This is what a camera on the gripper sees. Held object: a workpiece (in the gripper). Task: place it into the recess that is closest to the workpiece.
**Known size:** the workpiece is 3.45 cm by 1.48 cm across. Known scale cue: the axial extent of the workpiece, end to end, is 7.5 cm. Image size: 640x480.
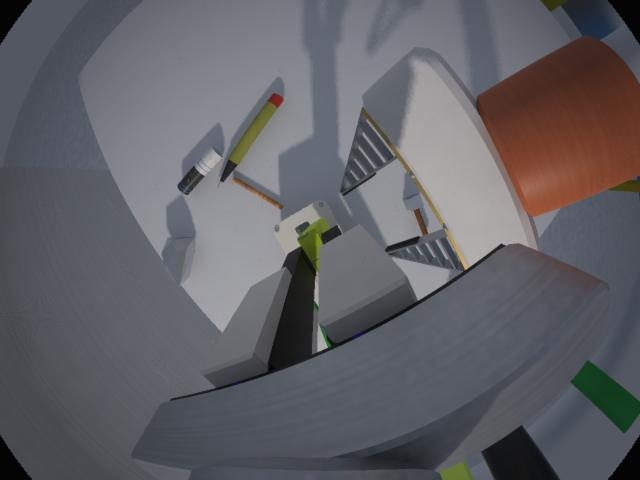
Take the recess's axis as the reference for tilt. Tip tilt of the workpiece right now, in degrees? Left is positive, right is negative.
-5°
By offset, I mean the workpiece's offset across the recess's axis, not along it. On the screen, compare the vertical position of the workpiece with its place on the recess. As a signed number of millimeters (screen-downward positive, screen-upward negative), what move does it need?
+6.0 mm
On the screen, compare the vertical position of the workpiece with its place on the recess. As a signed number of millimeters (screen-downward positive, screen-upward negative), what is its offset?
-6.0 mm
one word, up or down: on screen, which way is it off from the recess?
up
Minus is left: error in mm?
17.2 mm
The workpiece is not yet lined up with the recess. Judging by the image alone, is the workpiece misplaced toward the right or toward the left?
Toward the right
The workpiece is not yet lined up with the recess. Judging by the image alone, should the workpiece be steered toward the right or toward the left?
Toward the left
